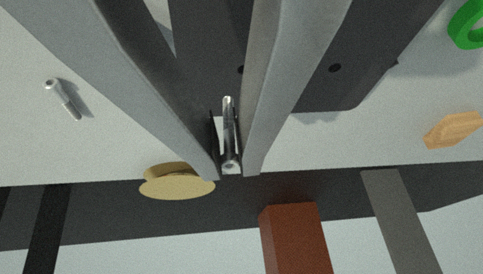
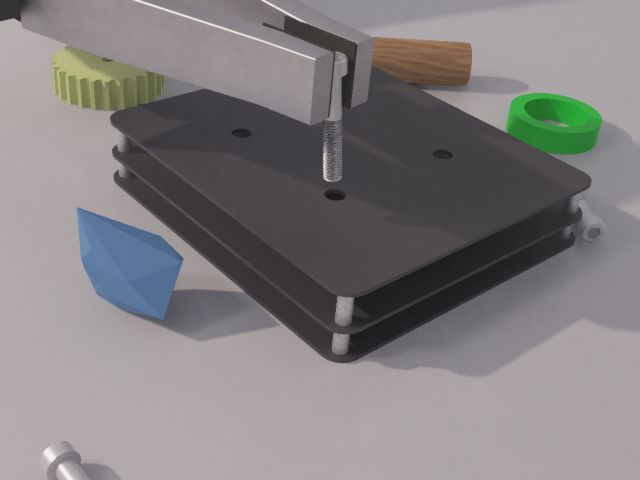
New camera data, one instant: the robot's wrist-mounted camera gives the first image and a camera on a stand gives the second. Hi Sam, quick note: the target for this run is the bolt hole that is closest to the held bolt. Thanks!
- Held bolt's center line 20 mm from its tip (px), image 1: x=228, y=129
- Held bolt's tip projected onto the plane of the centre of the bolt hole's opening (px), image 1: x=225, y=80
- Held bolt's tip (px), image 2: x=332, y=177
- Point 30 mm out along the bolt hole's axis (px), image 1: x=251, y=114
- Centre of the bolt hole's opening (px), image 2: x=335, y=194
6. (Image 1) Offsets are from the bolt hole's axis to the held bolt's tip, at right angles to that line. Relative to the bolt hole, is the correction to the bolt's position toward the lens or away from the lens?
Toward the lens
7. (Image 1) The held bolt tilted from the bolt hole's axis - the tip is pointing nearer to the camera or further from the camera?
Further
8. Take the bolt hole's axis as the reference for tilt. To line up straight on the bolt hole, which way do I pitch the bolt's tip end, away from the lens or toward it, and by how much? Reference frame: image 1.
Toward the lens, 4°
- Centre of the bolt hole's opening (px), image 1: x=244, y=69
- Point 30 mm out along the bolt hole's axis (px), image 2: x=343, y=114
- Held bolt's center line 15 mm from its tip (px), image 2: x=332, y=135
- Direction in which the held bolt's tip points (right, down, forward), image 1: [-0.05, -0.84, 0.54]
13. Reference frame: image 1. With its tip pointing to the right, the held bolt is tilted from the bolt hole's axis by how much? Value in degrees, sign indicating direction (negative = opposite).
3
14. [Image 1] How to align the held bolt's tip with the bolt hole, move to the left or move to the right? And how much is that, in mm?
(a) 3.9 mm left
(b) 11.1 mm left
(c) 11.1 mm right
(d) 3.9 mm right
c
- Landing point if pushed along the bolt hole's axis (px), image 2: x=329, y=214
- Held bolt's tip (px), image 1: x=228, y=99
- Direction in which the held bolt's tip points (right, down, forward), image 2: [0.01, 0.83, 0.56]
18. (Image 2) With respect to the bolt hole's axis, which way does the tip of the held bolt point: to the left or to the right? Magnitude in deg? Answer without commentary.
5° right
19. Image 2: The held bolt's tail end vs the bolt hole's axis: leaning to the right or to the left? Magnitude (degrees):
5° left
